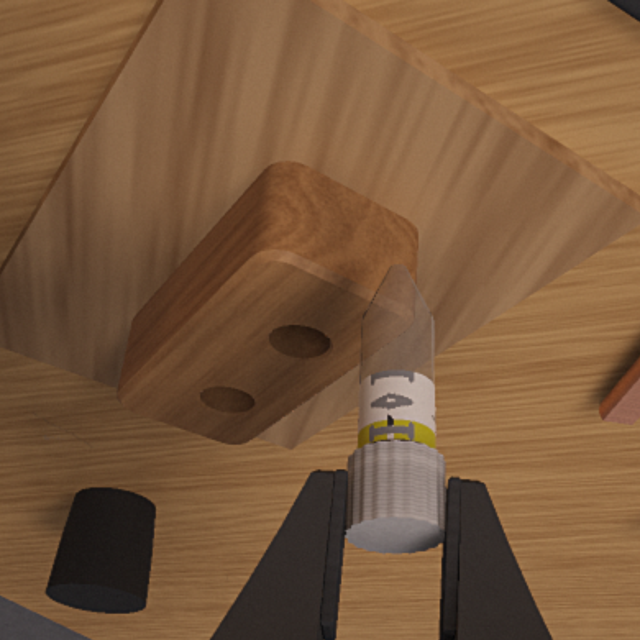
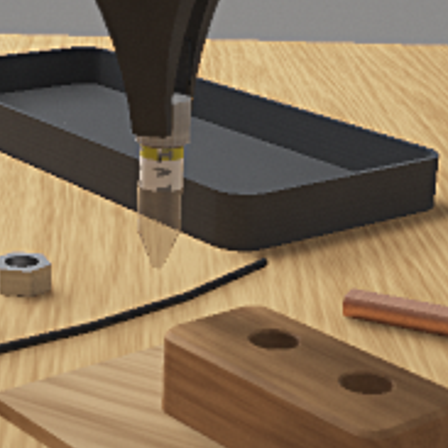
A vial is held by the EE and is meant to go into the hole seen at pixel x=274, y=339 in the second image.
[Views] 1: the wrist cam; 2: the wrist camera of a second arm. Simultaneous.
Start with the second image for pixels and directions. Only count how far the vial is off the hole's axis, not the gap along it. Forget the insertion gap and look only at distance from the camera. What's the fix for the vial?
Move it toward the camera.
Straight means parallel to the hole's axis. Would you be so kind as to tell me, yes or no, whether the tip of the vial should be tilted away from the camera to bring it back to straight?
Yes
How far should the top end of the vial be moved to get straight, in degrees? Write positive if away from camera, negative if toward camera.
-2°
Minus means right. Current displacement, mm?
29.6 mm
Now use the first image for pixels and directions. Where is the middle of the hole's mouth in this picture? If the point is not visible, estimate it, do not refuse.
(299,344)
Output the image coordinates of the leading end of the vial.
(397,269)
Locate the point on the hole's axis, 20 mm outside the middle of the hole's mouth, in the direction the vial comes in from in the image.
(288,437)
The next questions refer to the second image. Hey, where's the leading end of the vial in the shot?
(157,266)
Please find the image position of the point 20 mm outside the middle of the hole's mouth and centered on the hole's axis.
(279,260)
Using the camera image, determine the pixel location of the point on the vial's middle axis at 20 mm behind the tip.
(160,190)
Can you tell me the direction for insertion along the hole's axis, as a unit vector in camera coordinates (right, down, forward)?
[-0.03, 0.94, 0.34]
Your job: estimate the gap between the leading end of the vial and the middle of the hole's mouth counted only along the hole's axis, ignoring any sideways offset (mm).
7.6 mm
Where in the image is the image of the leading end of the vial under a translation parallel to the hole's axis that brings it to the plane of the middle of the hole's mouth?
(156,294)
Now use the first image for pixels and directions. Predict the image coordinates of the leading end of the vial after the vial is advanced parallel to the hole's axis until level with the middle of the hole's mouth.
(400,230)
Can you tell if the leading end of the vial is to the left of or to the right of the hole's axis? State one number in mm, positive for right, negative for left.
15.5
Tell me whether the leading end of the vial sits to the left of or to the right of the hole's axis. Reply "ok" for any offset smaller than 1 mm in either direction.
Right
